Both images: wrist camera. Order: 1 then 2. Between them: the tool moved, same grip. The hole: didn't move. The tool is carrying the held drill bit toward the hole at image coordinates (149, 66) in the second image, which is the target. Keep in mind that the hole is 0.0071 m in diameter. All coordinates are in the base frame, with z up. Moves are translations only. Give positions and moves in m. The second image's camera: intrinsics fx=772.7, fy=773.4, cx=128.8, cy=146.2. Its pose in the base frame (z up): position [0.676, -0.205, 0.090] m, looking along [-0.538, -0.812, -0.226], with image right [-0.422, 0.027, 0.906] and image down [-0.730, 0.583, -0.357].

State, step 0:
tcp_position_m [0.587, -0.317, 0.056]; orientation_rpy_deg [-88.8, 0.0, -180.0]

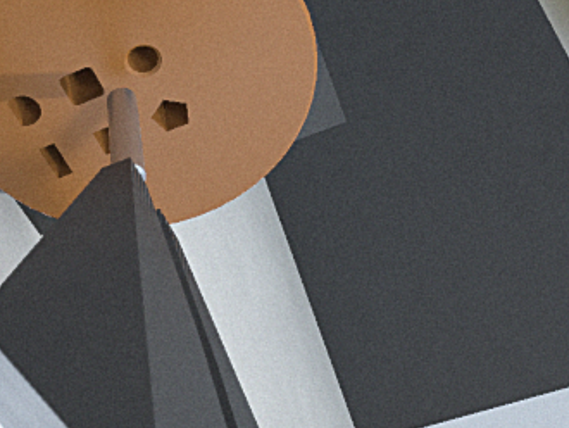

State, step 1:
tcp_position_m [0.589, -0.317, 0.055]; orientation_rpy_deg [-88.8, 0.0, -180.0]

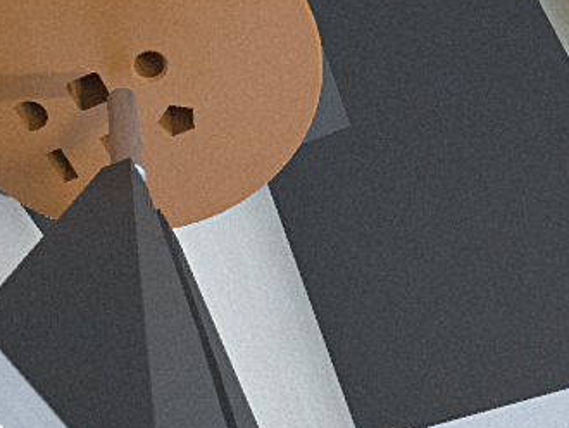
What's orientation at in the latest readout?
[-88.8, 0.0, -180.0]

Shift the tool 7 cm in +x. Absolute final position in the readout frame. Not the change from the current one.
[0.659, -0.317, 0.055]

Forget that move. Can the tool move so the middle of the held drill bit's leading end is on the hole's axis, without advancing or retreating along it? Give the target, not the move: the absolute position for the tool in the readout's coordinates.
[0.590, -0.317, 0.063]
